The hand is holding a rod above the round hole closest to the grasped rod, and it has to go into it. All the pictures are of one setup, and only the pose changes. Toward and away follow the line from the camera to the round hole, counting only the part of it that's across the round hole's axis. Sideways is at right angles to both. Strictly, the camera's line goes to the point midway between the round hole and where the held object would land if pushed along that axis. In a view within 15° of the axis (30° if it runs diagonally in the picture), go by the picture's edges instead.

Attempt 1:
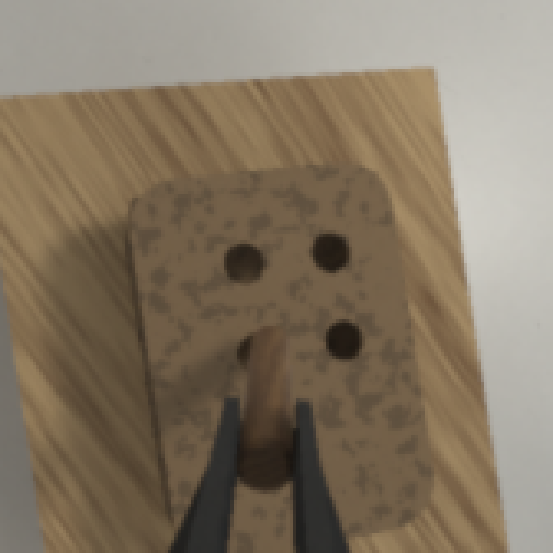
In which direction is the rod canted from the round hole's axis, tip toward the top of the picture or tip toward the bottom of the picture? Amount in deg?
Up, 15.7 degrees

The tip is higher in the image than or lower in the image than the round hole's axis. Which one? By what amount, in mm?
Higher, 3 mm

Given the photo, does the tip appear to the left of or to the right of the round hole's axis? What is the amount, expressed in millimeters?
Right, 2 mm

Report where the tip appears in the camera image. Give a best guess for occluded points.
(270, 342)

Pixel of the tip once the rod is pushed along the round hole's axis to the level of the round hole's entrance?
(263, 343)

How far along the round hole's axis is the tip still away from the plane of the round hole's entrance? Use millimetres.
Can't tell exactly from nearly end-on: roughly 0 to 21 mm. A look from the side would settle it.

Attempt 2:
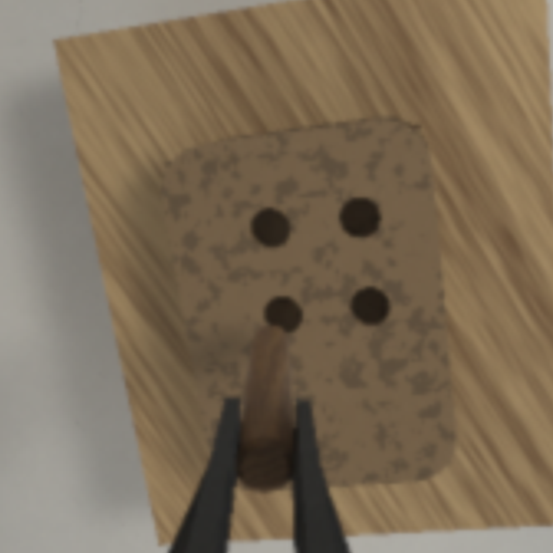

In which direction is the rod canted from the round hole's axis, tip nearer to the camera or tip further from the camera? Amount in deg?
Further, 7.6 degrees

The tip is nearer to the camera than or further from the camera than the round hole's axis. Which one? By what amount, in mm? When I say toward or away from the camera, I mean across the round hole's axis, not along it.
Further, 2 mm

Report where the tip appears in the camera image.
(270, 342)

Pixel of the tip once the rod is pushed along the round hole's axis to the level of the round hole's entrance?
(282, 322)

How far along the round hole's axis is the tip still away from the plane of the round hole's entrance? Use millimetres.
Can't tell exactly at this size: roughly 9 to 32 mm. A closer look would settle it.

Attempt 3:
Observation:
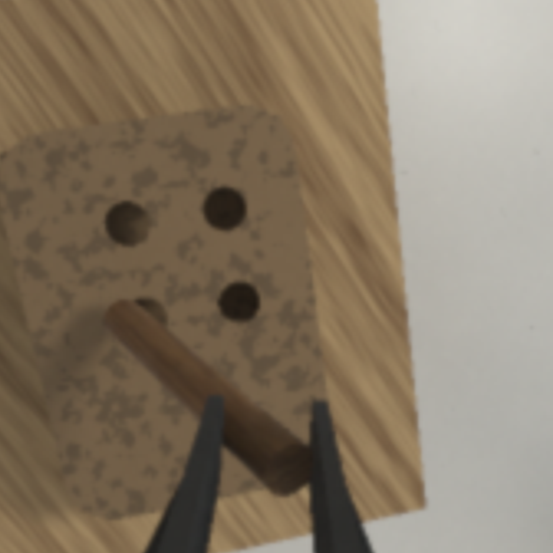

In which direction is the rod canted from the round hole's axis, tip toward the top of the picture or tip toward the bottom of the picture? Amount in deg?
Up, 6.9 degrees

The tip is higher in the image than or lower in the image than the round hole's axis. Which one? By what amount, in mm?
Higher, 3 mm

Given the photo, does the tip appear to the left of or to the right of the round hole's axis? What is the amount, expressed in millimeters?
Left, 6 mm

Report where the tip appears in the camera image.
(121, 316)

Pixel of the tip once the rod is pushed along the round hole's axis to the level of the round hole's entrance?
(121, 308)

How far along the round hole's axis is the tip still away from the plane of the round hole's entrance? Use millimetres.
Can't tell exactly from nearly end-on: roughly 0 to 21 mm. A look from the side would settle it.
